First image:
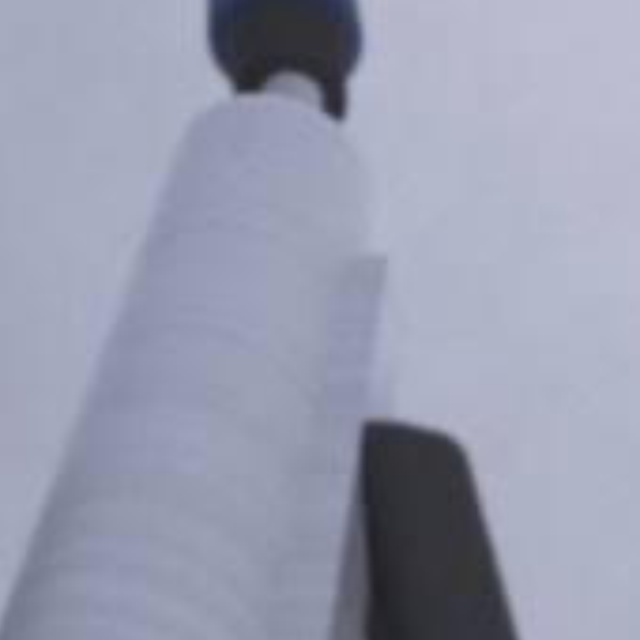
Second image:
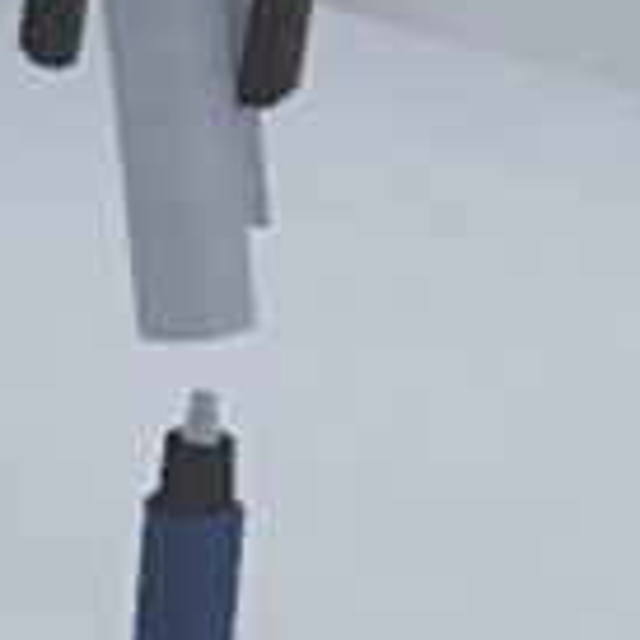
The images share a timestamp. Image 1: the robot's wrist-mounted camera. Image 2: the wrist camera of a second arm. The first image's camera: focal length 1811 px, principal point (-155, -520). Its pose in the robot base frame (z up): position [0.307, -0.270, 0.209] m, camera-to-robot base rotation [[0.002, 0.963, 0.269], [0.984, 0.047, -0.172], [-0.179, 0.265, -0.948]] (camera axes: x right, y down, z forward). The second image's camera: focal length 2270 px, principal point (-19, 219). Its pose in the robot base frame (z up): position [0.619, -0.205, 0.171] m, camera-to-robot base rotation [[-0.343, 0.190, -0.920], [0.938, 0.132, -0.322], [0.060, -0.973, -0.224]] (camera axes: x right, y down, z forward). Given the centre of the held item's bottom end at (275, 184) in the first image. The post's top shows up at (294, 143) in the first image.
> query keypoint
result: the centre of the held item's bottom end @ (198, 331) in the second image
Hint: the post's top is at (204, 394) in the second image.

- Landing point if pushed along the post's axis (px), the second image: (193, 388)
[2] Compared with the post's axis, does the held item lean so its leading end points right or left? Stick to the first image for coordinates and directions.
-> Right
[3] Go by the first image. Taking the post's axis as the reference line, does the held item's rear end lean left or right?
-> Left
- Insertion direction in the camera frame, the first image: [0.18, -0.27, 0.95]
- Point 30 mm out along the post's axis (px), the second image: (227, 125)
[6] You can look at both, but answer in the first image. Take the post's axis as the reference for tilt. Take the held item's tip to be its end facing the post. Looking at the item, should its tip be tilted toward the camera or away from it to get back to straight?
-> toward
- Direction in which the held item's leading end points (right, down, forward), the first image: [0.37, -0.21, 0.91]
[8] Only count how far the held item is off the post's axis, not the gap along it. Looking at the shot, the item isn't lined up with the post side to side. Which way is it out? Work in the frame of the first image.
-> Left
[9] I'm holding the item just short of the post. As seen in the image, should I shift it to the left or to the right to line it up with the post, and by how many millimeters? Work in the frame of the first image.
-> To the right, 1.4 mm
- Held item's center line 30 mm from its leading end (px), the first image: (184, 521)
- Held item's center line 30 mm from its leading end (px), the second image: (170, 59)
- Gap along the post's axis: 6.6 mm
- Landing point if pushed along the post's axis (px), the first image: (271, 123)
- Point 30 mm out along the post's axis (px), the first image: (326, 490)
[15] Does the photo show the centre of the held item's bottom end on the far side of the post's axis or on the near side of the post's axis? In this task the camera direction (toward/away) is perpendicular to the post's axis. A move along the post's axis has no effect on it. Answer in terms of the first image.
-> Near side
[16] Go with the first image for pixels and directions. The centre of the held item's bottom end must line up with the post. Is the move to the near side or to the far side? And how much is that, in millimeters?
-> Far side, 1.5 mm
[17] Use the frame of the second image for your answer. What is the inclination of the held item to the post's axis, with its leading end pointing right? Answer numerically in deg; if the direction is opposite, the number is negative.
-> 10
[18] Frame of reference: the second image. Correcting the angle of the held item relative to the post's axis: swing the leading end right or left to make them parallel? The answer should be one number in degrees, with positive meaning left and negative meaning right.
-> 10
